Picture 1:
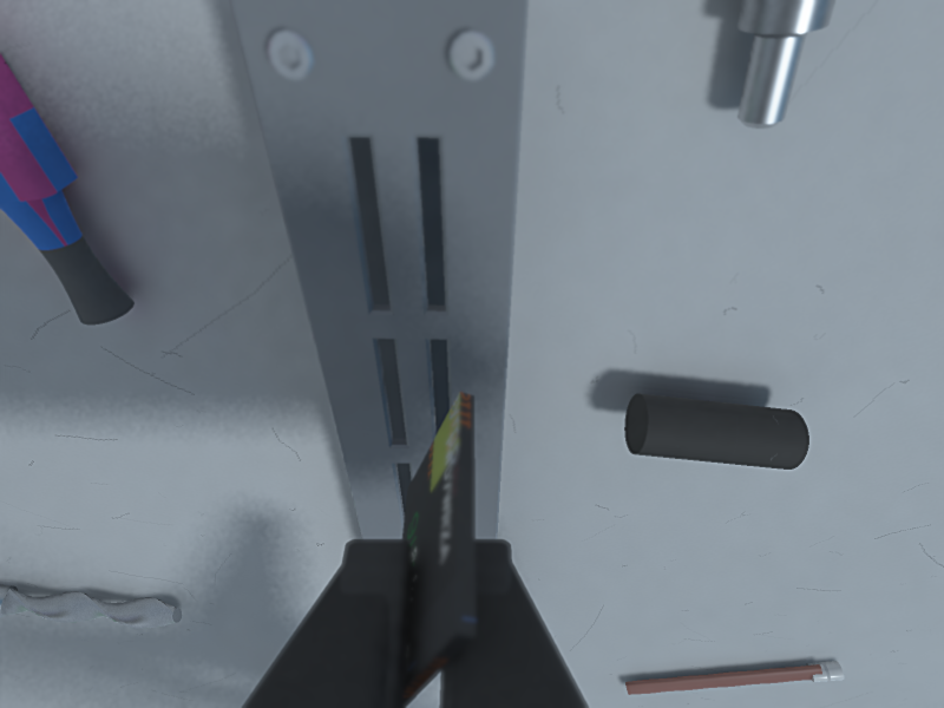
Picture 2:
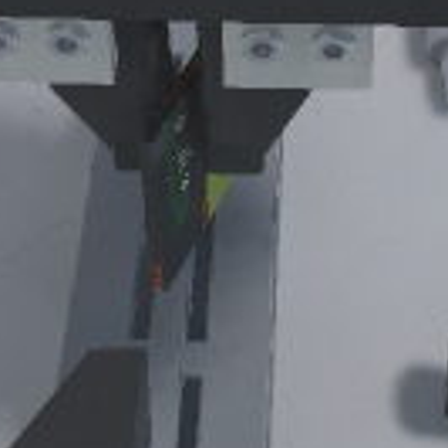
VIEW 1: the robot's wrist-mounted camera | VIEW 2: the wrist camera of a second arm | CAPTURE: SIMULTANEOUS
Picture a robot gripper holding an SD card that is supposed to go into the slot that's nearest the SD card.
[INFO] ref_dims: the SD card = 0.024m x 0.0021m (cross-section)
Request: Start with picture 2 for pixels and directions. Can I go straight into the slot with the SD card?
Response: No. Twist the SD card 22° anticlockwise, as seen from its rear end. Then push it straight in.

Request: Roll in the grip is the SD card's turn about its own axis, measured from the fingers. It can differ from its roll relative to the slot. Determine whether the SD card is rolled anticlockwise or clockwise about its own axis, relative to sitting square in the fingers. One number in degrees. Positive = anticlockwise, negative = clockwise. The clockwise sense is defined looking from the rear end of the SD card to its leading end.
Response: -22
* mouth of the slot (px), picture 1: (440, 399)
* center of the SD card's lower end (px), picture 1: (438, 445)
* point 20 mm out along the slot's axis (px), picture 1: (431, 503)
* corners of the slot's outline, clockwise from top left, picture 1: (428, 341), (446, 341), (451, 447), (435, 447)
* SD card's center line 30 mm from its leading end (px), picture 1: (424, 659)
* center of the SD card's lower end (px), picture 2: (198, 224)
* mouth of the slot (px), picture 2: (201, 264)
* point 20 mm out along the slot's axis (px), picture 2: (192, 179)
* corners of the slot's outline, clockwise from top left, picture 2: (198, 196), (216, 196), (204, 339), (185, 339)
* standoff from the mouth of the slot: 9.8 mm
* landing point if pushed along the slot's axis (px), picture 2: (202, 265)
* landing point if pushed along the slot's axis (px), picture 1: (442, 399)
